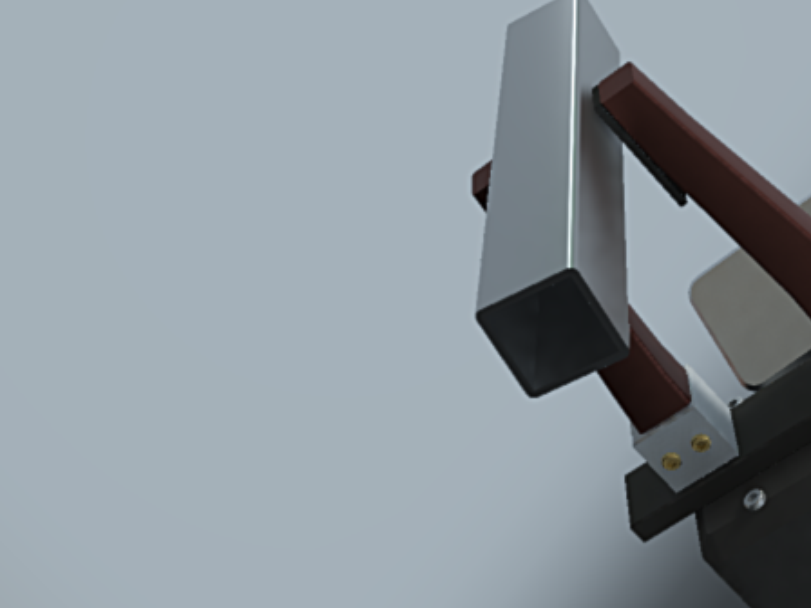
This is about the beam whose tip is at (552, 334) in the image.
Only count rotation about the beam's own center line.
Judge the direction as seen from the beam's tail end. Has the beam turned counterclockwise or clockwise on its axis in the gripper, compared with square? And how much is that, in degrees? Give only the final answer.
counterclockwise, 9 degrees
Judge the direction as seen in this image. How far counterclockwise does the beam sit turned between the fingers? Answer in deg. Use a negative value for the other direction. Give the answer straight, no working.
-9
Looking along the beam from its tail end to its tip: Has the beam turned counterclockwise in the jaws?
yes
